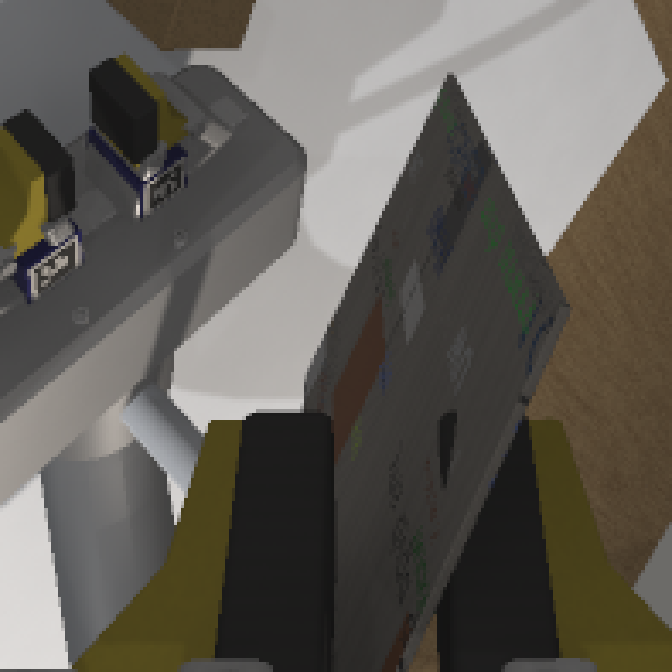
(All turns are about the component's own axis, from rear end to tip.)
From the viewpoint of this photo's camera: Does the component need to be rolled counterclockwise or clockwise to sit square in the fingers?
counterclockwise
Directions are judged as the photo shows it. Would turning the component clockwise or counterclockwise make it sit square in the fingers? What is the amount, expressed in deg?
counterclockwise, 26°
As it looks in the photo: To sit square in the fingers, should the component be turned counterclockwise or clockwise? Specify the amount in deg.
counterclockwise, 26°
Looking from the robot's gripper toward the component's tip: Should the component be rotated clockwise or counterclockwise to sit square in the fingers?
counterclockwise
